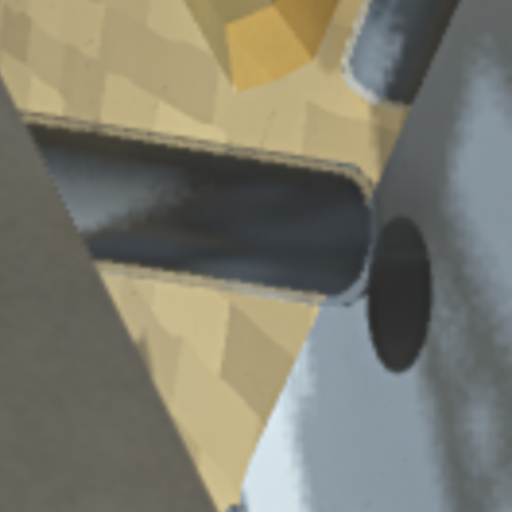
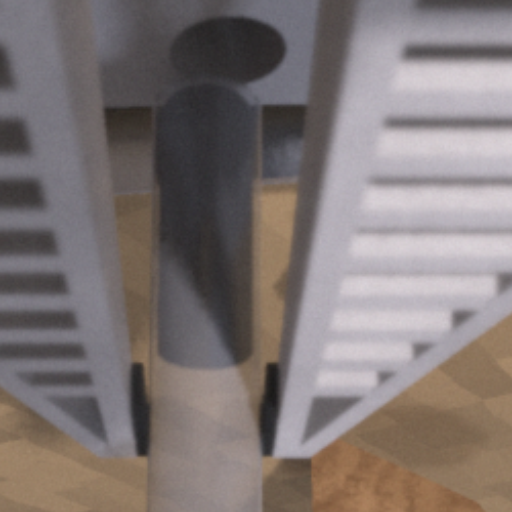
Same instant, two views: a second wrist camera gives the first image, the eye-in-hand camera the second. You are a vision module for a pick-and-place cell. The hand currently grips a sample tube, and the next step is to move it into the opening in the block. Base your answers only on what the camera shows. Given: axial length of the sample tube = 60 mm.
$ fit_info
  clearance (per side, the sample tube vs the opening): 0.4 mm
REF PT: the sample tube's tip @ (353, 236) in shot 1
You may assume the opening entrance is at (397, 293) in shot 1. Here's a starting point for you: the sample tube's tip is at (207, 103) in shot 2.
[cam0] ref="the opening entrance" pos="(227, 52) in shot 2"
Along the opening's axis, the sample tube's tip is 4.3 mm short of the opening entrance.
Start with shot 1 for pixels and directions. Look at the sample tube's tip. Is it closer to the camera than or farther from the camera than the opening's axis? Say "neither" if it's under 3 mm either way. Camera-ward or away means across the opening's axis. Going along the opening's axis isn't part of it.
neither

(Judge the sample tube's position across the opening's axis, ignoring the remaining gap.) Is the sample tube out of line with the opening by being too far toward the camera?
No

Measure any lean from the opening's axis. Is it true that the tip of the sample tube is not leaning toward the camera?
Yes

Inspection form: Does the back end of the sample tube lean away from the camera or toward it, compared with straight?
The back end leans 2.6° toward the camera.
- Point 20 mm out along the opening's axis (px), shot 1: (197, 267)
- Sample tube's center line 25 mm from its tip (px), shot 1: (108, 198)
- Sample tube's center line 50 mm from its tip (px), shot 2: (204, 479)
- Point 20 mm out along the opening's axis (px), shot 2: (234, 201)
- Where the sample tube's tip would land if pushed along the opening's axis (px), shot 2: (205, 72)
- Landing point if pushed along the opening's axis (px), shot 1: (395, 242)

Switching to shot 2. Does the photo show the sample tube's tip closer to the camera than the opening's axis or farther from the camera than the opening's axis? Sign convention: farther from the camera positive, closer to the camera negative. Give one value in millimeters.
+4.0

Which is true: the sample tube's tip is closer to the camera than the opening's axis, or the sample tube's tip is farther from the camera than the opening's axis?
Farther
